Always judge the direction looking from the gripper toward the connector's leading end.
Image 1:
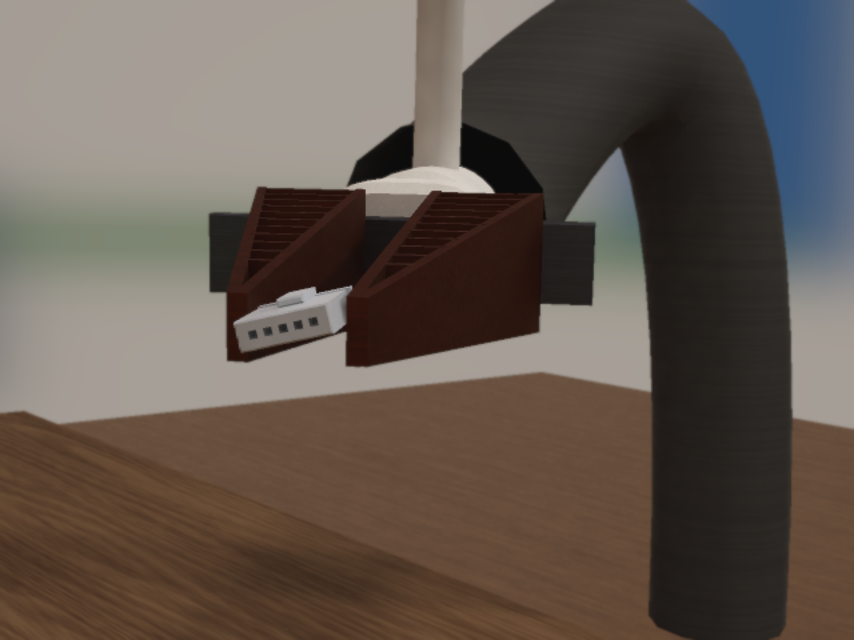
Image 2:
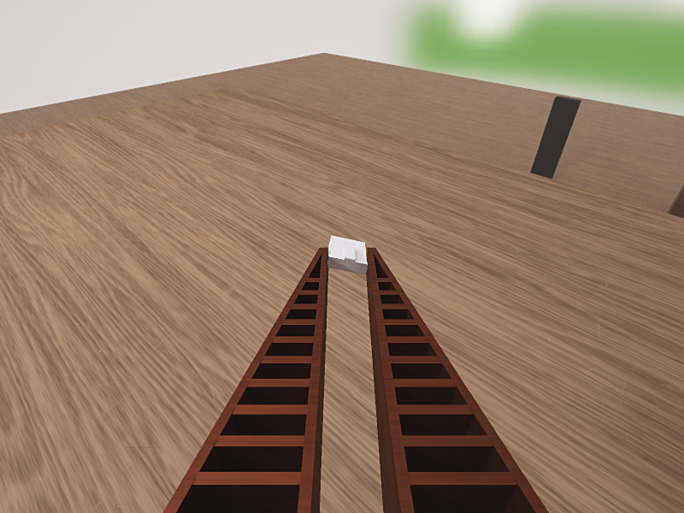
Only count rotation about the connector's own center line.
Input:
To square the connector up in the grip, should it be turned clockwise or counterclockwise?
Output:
Counterclockwise
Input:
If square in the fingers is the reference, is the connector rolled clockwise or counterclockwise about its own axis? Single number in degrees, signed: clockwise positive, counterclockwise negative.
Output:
+14
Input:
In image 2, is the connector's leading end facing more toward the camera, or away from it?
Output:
Away
